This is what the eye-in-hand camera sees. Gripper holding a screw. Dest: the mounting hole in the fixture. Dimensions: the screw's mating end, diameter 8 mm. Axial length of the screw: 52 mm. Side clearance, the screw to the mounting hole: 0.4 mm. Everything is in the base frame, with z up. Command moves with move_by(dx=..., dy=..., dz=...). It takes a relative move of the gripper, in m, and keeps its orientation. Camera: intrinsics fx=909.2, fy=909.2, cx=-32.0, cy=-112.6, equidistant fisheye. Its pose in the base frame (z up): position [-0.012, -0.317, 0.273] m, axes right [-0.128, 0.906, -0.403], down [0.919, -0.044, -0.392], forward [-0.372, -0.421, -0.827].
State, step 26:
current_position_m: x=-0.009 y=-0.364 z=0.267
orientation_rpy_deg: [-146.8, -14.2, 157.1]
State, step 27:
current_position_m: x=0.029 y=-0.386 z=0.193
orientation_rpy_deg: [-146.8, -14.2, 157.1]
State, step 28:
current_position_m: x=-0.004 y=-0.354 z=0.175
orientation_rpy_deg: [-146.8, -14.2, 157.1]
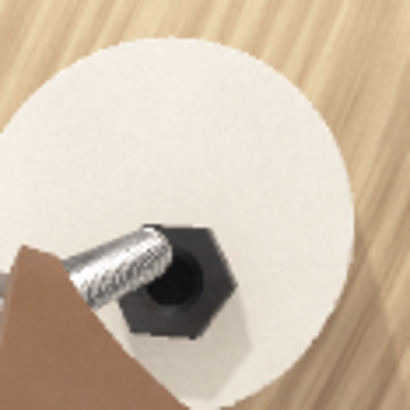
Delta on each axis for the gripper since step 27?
x=-0.033 y=0.032 z=-0.018

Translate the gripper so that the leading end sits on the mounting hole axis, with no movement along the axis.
move_by(dx=0.004, dy=0.001, dz=0.000)
